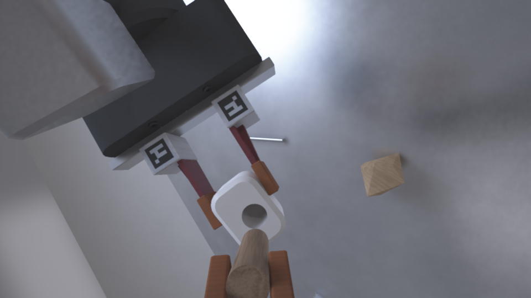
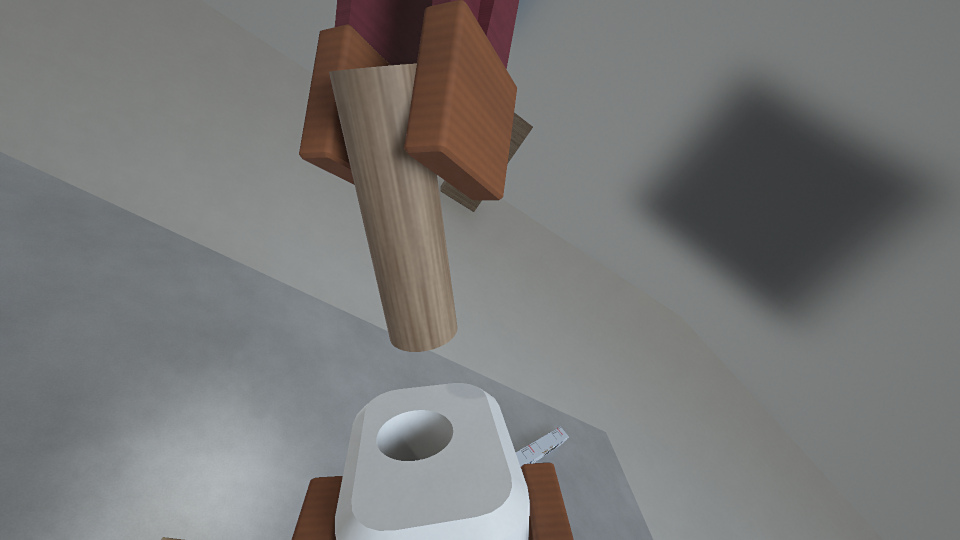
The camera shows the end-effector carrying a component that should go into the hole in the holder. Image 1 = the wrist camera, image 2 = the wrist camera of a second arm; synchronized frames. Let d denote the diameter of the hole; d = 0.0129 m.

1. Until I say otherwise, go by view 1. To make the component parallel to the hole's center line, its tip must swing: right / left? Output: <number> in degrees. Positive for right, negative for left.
-1
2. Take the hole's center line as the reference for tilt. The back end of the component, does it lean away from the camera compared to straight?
No
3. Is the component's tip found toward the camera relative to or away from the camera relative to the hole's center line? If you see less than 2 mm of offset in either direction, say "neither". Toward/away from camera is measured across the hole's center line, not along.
away
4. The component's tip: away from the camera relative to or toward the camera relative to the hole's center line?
away
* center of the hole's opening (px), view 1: [254, 216]
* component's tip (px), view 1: [255, 242]
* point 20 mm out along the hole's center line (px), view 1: [252, 232]
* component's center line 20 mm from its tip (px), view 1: [252, 259]
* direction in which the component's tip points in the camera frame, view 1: [-0.01, 0.07, 1.00]
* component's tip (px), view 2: [423, 331]
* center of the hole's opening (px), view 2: [415, 433]
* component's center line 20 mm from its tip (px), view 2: [403, 218]
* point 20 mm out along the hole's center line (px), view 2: [405, 326]
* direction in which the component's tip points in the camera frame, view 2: [0.08, 0.88, 0.46]
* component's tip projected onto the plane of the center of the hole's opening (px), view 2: [429, 413]
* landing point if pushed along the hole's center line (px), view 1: [256, 227]
